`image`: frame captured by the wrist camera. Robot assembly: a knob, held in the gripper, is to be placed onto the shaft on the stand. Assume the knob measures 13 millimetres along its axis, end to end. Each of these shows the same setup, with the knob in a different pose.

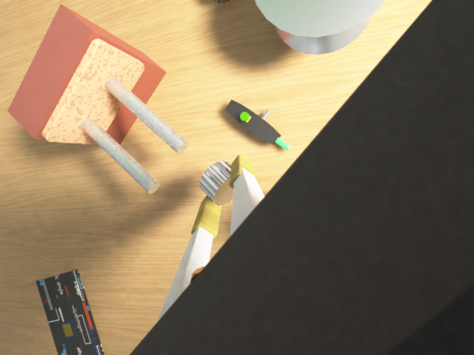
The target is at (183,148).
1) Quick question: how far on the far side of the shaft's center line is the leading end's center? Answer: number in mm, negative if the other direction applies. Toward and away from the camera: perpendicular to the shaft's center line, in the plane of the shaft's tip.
1.8
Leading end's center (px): (215,176)
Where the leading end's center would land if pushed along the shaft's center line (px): (184,148)

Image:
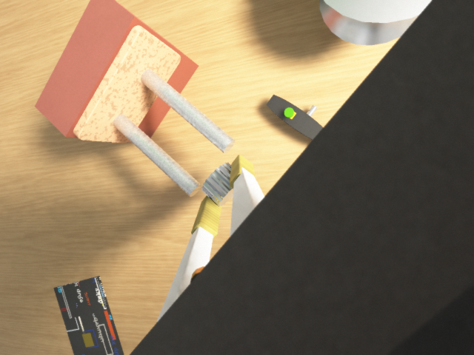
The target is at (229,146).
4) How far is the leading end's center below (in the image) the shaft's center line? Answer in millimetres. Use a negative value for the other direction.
16.6
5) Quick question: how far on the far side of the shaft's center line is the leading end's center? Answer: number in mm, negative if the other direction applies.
9.2
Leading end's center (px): (215,176)
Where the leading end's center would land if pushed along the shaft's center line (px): (212,173)

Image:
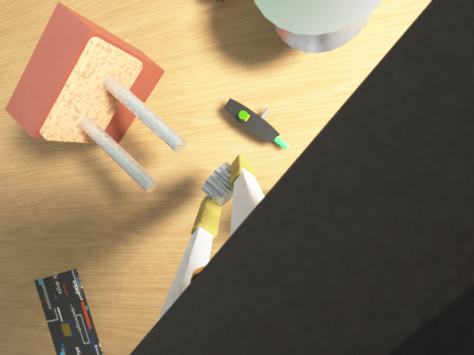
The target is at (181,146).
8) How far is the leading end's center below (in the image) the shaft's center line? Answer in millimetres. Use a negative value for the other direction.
0.0
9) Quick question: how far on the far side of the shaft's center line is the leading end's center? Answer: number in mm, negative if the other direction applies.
0.0
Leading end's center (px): (215,176)
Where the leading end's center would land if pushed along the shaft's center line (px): (181,146)

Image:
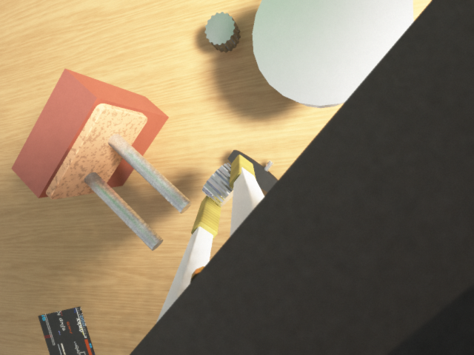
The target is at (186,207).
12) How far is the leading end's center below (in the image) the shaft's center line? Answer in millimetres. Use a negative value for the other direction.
-23.2
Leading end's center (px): (215,176)
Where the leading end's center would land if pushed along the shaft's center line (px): (212,174)
